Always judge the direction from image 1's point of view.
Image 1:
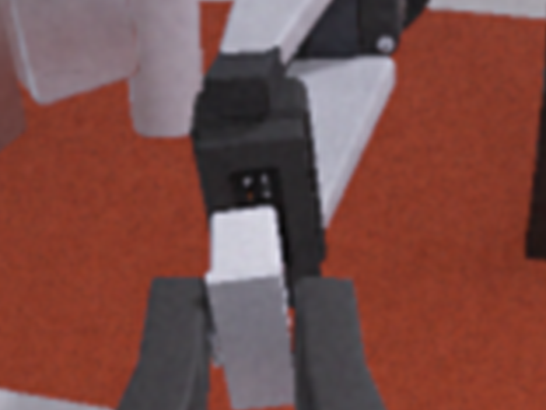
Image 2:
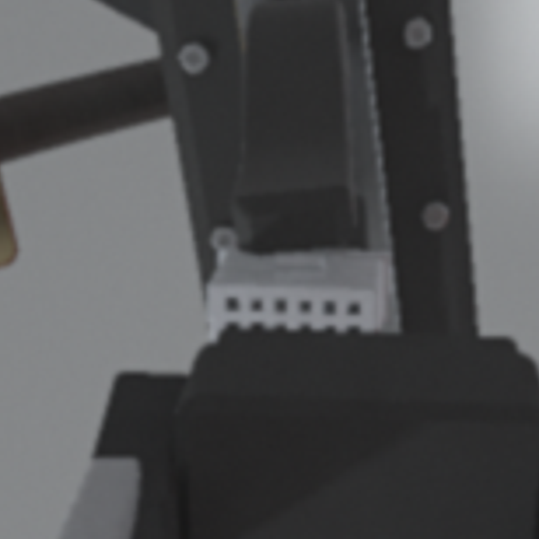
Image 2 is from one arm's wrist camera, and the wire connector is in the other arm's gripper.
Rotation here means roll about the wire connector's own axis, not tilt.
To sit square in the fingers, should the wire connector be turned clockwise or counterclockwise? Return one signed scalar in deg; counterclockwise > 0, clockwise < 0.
-7.4

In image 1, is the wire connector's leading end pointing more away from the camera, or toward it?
away

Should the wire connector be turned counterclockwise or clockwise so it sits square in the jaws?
clockwise
